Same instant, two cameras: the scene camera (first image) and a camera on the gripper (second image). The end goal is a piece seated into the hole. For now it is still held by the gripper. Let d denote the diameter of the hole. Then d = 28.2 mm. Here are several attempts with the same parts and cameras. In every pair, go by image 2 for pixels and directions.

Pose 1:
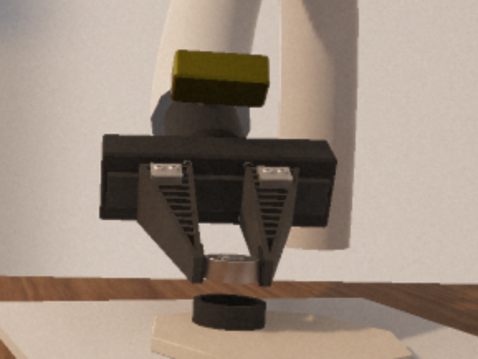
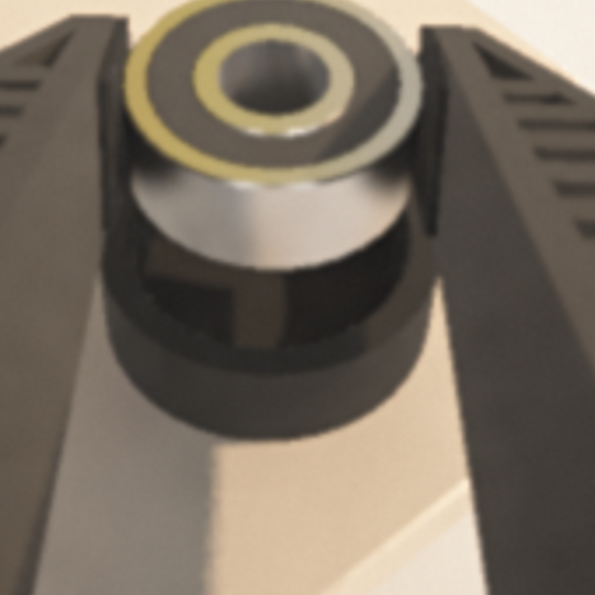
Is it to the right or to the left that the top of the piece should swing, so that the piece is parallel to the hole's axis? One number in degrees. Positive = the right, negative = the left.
0

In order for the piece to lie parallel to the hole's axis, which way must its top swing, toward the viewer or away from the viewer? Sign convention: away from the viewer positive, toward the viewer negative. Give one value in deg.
0

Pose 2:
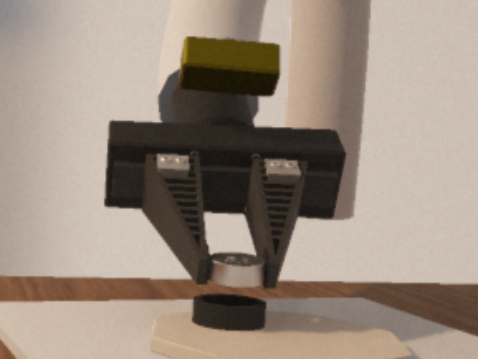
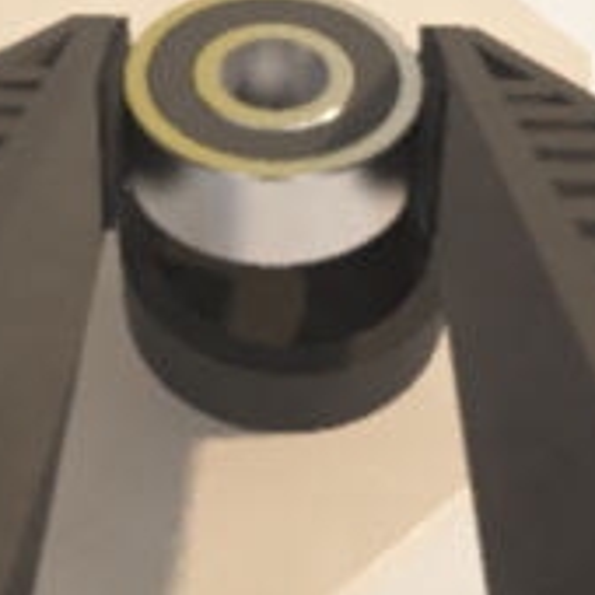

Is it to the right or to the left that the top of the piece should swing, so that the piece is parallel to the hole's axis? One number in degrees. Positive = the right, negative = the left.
1

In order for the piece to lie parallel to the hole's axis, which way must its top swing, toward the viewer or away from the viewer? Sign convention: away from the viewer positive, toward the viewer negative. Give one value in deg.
-6

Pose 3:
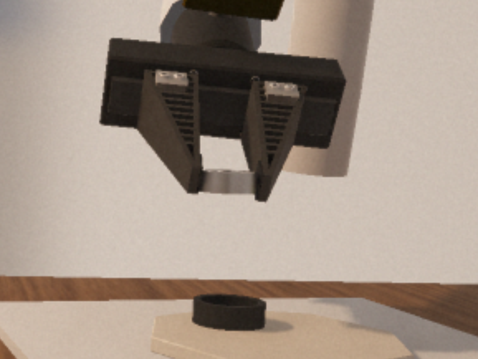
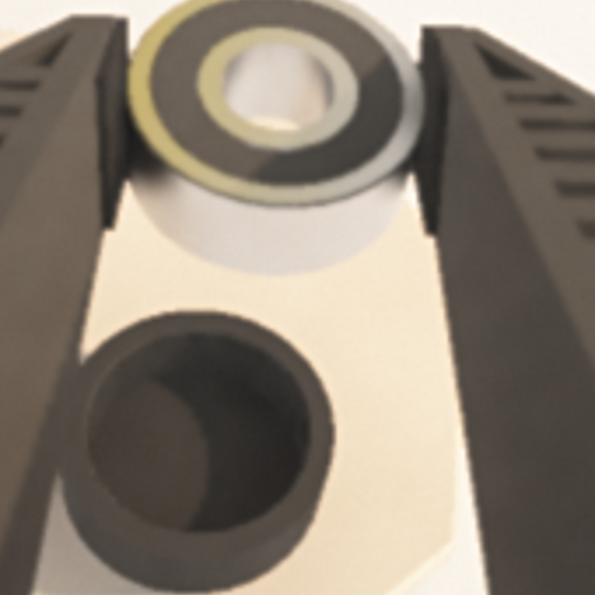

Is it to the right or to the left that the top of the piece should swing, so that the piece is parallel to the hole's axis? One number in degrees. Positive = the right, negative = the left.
0

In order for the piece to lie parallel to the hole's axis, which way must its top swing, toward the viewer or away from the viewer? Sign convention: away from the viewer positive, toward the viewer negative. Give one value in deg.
0

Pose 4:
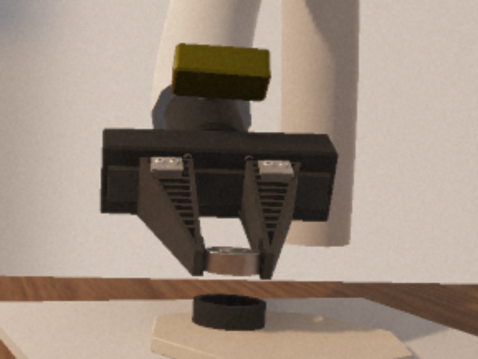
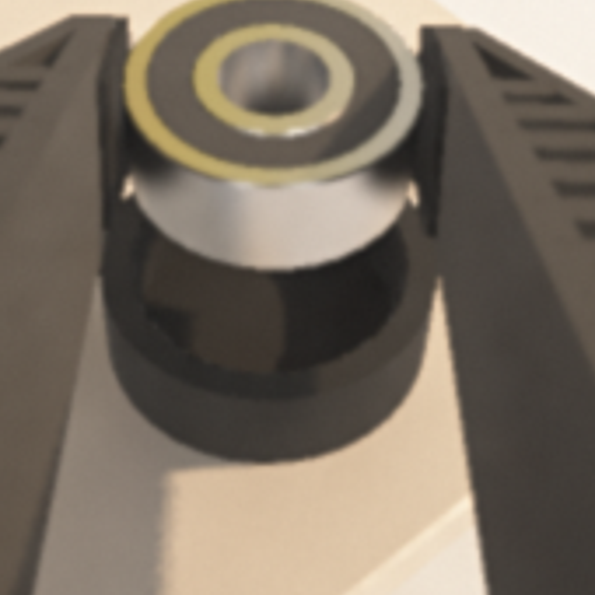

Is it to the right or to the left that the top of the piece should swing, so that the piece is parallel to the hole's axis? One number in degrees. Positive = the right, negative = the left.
0

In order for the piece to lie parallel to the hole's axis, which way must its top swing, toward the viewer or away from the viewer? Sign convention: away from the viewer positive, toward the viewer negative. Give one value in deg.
0

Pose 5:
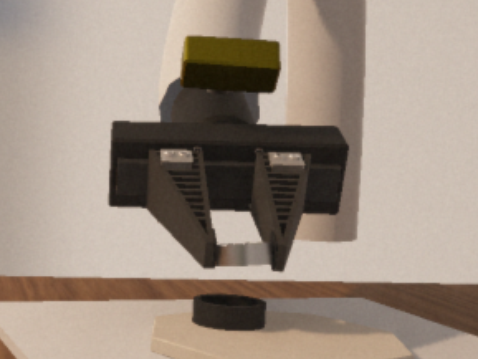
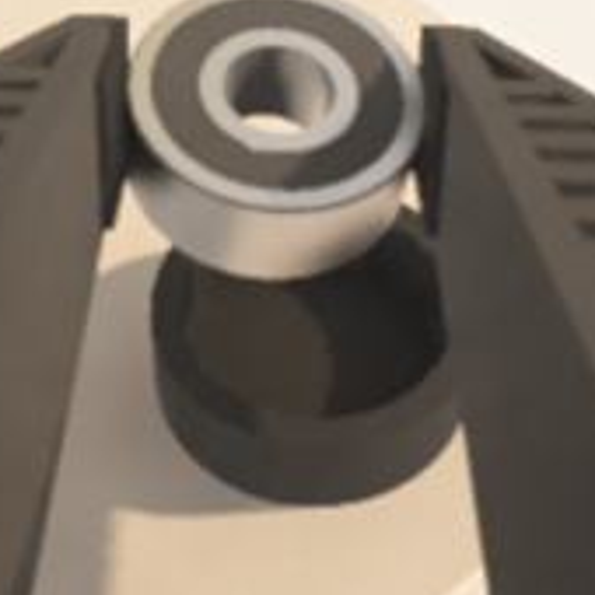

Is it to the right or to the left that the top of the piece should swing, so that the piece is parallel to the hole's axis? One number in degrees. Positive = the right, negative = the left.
-5

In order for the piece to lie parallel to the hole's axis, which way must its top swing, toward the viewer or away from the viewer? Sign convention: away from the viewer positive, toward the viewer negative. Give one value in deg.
7
